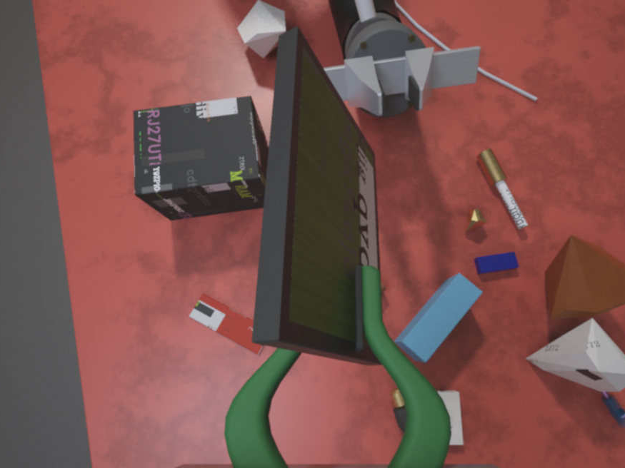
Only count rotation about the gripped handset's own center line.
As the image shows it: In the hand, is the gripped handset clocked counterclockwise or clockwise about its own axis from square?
Counterclockwise
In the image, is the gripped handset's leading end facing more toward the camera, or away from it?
Away
